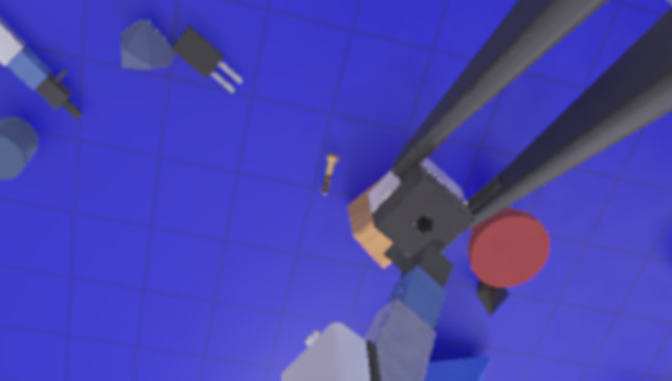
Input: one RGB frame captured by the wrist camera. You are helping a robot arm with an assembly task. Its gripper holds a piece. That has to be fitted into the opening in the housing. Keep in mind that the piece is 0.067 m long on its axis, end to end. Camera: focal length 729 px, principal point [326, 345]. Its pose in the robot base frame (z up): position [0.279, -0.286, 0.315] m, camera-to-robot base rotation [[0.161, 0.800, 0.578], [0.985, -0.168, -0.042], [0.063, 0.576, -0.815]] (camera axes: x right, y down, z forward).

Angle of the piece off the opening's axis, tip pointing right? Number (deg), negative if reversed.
19

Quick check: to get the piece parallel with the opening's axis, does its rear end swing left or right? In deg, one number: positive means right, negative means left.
19

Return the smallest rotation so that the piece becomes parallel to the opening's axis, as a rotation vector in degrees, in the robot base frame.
[-18, -2, -1]

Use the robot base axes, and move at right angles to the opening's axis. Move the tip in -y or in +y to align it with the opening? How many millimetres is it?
1.6 mm -y

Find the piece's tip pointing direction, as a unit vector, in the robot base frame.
[0.01, 0.36, -0.93]

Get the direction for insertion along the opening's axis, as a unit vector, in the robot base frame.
[0.05, 0.05, -1.00]

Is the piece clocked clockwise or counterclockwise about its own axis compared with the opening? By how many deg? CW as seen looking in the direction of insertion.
Hard to tell from this view: somewhere between 23° clockwise and 5° counterclockwise. A closer look or another angle would help.

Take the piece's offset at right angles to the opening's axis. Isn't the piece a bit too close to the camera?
No

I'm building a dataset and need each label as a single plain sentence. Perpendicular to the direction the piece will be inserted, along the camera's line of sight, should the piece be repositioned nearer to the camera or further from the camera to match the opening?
It should be repositioned nearer to the camera.
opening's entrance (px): [424, 225]
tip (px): [436, 245]
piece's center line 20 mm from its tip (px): [419, 291]
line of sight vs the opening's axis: 25°
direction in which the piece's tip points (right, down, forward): [0.30, -0.59, 0.75]
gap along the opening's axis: 9.1 mm
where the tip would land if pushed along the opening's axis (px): [431, 229]
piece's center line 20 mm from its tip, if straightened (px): [449, 286]
